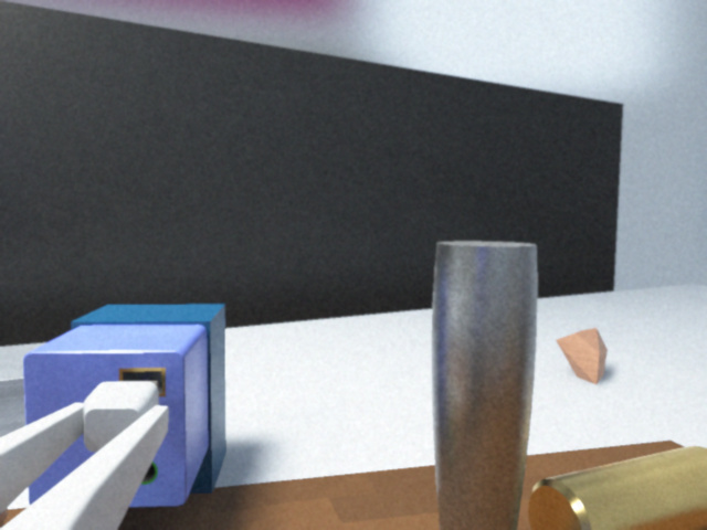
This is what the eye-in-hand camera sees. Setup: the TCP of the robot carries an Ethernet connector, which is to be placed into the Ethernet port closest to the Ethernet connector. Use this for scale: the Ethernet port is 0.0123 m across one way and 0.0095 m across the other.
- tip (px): (137, 391)
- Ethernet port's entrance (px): (142, 382)
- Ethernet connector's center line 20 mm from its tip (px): (123, 412)
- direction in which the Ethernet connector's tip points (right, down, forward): [-0.16, -0.09, 0.98]
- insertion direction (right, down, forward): [-0.08, -0.09, 0.99]
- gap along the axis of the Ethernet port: 6 mm
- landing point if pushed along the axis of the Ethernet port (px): (143, 385)
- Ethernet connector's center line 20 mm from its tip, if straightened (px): (117, 412)
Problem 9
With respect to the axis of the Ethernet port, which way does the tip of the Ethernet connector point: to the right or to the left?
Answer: left
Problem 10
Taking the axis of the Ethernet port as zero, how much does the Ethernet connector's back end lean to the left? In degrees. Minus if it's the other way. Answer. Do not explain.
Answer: -4
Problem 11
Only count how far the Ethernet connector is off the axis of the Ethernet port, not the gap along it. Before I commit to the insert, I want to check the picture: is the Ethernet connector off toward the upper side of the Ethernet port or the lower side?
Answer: It's off toward the lower side in the picture.
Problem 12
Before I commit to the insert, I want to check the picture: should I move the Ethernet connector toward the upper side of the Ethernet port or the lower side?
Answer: Move it toward the upper side in the picture.
